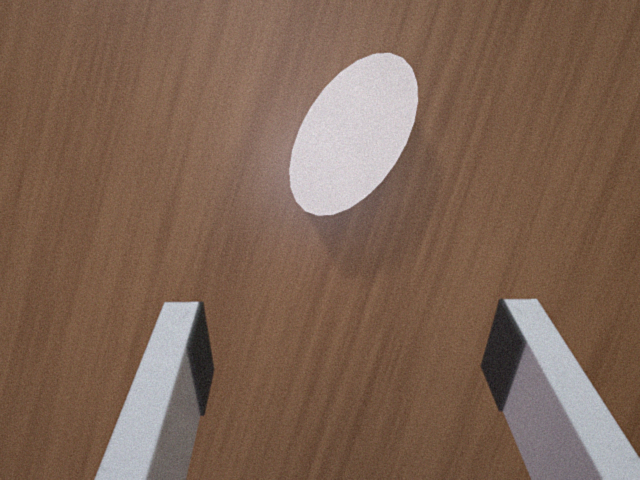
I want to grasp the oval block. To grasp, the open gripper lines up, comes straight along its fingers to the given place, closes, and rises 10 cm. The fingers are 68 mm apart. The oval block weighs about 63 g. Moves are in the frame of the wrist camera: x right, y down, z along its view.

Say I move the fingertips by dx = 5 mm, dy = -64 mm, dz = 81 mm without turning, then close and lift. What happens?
It's held firmly, and lifts cleanly.
